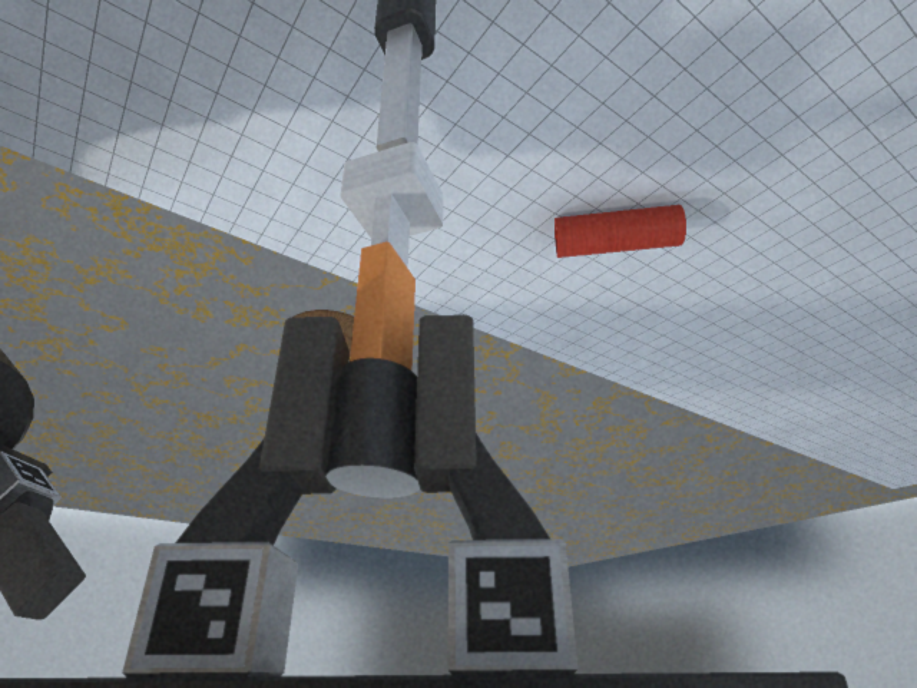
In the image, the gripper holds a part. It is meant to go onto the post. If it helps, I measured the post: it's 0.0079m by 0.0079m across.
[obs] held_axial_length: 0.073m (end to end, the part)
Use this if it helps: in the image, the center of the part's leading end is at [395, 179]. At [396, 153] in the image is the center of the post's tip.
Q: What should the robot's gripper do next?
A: It's lined up and straight, so guide it straight on.

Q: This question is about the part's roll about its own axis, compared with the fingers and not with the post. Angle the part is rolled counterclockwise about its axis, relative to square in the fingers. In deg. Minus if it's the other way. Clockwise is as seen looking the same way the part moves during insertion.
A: 19

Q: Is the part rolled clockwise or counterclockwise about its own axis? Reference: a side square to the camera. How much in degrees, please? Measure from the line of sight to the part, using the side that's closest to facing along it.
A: Counterclockwise, 28°
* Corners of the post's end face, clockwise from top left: [374, 146], [404, 136], [418, 161], [389, 169]
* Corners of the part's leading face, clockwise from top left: [342, 161], [415, 139], [445, 196], [378, 214]
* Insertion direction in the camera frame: [-0.01, -0.86, 0.51]
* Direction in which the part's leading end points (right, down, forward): [-0.01, -0.86, 0.51]
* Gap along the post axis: 8.8 mm
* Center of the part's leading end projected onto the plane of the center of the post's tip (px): [397, 153]
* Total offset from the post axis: 0.1 mm
